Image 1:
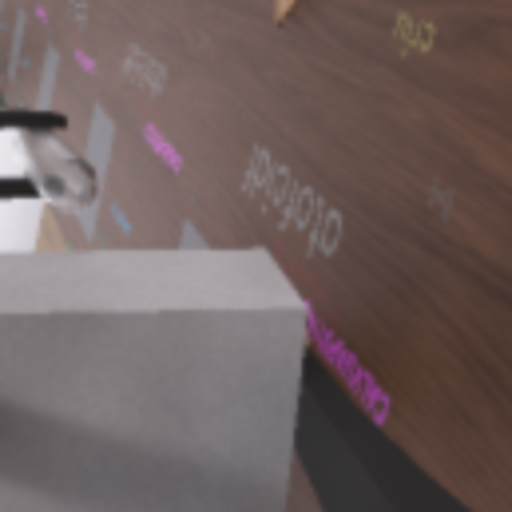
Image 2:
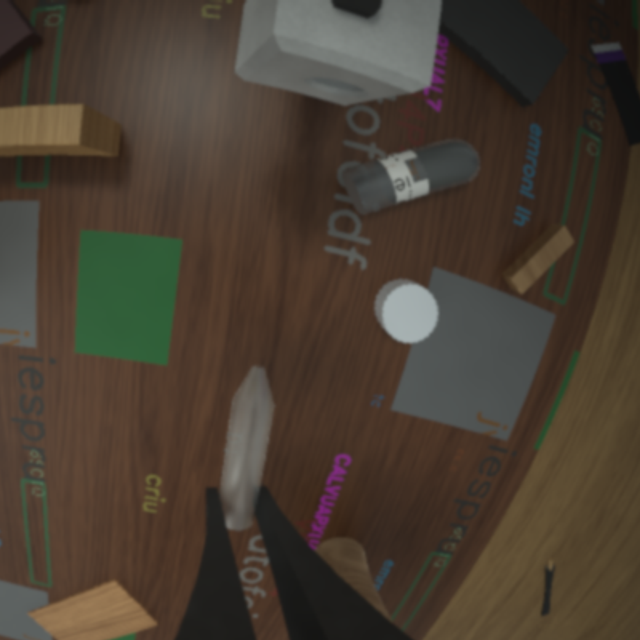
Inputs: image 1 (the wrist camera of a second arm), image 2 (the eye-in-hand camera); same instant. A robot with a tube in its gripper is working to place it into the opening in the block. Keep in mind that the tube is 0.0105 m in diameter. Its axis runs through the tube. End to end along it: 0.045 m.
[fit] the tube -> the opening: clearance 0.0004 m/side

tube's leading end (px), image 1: [83, 197]
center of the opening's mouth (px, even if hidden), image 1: [107, 382]
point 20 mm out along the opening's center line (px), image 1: [91, 321]
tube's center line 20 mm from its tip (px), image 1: [59, 173]
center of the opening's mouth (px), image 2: [337, 87]
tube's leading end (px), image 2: [258, 366]
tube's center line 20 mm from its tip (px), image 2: [247, 440]
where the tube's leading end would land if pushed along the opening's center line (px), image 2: [313, 84]
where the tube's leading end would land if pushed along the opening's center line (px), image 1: [136, 353]
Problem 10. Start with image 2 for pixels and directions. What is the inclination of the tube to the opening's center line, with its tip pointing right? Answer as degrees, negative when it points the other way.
-4.9
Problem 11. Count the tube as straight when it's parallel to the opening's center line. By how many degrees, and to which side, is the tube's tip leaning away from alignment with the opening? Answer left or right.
4.9 degrees, left
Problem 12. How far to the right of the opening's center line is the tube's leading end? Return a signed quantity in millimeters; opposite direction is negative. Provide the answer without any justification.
-4.8
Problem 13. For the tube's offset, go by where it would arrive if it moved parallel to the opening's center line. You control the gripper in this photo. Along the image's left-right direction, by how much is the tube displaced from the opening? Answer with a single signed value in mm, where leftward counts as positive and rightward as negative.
+4.8 mm
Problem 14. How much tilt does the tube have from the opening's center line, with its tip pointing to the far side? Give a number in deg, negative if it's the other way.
6.7
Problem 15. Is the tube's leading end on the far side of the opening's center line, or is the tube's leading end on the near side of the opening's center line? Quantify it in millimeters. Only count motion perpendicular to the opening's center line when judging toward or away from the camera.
2.2 mm to the far side
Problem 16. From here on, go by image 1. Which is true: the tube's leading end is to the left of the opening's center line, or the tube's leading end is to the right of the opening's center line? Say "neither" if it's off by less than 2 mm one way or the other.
right
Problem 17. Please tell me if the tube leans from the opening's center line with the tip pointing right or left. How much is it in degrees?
8.3 degrees right
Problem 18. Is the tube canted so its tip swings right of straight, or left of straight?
Right
